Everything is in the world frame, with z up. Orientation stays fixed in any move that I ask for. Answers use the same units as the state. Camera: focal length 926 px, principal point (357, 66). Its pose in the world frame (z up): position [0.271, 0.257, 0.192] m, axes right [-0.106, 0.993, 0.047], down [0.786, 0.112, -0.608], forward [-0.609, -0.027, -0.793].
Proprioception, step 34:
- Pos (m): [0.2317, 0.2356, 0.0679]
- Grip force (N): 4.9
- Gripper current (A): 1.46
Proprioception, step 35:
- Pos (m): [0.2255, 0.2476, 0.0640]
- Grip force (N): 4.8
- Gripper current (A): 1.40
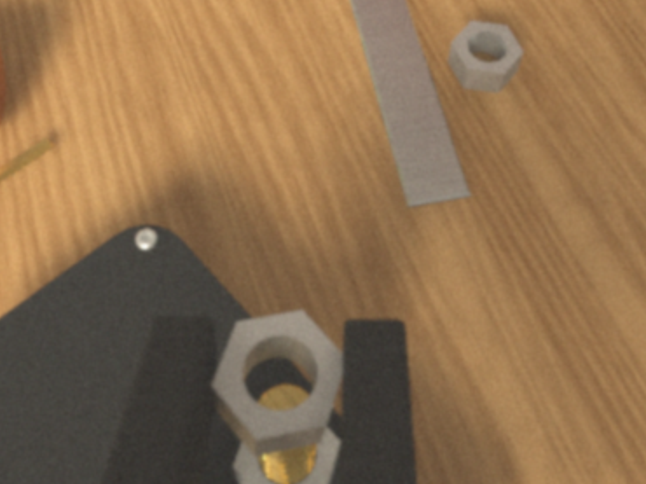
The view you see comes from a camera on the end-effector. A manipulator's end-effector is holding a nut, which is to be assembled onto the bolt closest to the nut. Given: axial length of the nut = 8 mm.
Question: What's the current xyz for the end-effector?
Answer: [0.2255, 0.2476, 0.0640]
